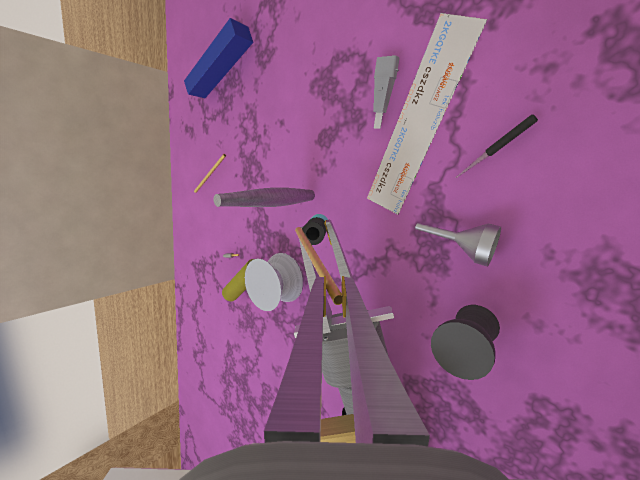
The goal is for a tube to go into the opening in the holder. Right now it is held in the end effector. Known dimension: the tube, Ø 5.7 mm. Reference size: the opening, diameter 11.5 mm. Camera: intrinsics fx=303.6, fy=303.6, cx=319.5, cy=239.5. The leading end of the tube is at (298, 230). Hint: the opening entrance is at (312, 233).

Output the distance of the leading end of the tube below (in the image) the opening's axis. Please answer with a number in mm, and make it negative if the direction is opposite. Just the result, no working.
-3

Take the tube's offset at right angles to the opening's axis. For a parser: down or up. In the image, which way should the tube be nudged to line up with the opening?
down
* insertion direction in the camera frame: [0.09, -0.20, 0.97]
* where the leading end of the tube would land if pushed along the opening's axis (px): (298, 229)
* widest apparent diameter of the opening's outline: 14 px
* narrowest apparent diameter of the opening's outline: 13 px

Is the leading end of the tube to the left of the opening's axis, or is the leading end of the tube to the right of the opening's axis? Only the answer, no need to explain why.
left

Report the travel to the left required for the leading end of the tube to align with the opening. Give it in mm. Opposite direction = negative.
-12
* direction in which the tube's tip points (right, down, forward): [-0.23, -0.32, 0.92]

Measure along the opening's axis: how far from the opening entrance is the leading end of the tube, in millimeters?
Can't tell exactly when looking along the axis: probably 0 to 12 mm. A look from the side would settle it.
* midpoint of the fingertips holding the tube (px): (333, 285)

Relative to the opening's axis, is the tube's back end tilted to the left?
no
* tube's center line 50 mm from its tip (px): (310, 251)

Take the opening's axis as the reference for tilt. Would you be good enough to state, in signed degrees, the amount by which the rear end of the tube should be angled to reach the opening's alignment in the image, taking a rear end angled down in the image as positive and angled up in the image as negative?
-8°

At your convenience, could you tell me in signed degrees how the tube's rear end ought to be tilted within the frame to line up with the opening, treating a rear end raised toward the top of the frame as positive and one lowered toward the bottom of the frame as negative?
+8°

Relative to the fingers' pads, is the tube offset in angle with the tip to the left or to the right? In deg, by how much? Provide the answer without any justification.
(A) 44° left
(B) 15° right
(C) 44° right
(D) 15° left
D
